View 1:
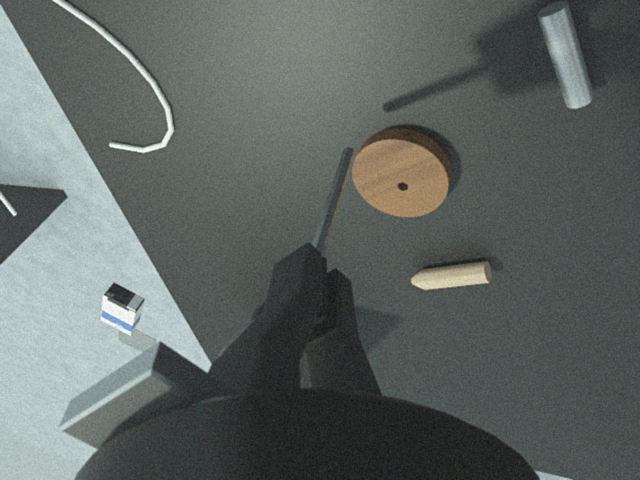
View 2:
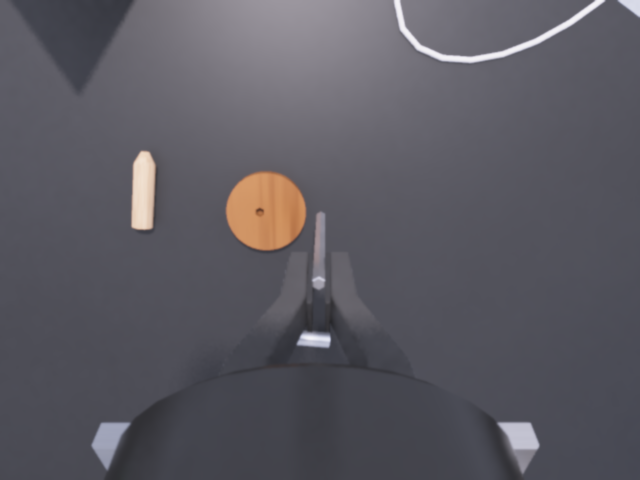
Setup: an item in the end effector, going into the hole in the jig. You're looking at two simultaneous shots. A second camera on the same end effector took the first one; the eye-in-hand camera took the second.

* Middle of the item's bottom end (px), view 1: [349, 151]
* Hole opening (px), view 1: [402, 186]
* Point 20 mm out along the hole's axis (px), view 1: [390, 219]
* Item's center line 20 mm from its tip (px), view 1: [337, 187]
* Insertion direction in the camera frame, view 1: [0.33, -0.69, 0.64]
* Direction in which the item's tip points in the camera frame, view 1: [0.23, -0.73, 0.64]
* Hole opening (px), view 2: [259, 212]
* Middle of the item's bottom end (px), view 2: [320, 216]
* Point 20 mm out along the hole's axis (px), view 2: [257, 222]
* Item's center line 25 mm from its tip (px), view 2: [320, 233]
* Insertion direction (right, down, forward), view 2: [-0.08, -0.28, 0.96]
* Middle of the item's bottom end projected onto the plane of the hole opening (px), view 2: [319, 210]
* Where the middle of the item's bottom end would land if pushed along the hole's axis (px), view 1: [359, 131]
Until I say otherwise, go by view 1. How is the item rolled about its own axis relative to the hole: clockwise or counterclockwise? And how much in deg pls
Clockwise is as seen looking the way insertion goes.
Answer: Counterclockwise, 1°
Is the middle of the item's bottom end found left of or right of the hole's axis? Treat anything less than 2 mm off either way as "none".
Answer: Left
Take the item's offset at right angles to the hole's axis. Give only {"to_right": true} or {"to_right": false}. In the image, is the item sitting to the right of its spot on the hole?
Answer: {"to_right": false}
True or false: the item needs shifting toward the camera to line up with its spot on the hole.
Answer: False
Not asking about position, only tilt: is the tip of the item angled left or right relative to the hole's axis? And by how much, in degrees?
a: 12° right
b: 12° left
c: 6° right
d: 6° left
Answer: d
